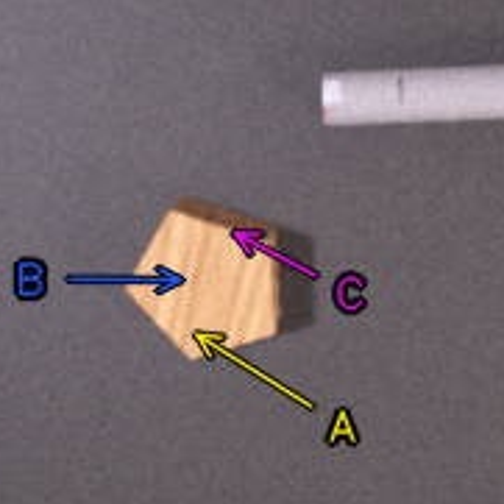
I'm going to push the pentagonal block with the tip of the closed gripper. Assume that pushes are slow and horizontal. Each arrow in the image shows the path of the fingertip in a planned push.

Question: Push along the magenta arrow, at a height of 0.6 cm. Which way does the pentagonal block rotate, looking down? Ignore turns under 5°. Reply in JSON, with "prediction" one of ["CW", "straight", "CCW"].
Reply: {"prediction": "CCW"}

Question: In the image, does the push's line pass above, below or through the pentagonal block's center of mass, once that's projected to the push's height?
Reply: Above it

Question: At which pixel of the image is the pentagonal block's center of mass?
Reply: [211, 279]
